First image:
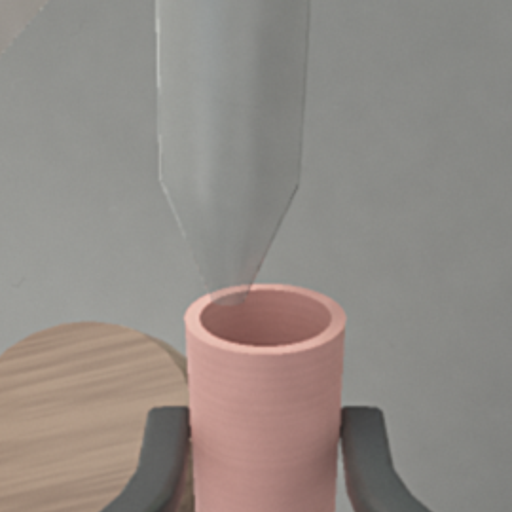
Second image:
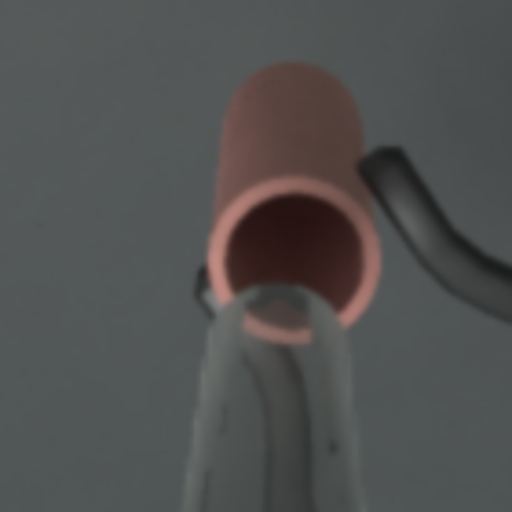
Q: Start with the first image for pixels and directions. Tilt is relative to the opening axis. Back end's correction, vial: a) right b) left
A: b
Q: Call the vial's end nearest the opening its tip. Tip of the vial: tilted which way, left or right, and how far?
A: 2° to the left
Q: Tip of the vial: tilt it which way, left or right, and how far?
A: 2° to the right
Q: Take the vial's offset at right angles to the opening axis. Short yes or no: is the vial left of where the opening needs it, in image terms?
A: Yes
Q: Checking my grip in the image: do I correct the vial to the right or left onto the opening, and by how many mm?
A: Right, 6 mm
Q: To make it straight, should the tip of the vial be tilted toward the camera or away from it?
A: The tip should be tilted 4° away from the camera.
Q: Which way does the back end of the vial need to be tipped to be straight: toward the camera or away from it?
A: The back end needs to be tipped toward the camera.
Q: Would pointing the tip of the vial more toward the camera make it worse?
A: Yes
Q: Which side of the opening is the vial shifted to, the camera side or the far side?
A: The camera side, 4 mm.
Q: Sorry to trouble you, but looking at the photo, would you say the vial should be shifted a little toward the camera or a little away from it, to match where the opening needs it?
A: away
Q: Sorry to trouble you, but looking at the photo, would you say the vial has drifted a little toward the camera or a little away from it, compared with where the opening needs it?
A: toward
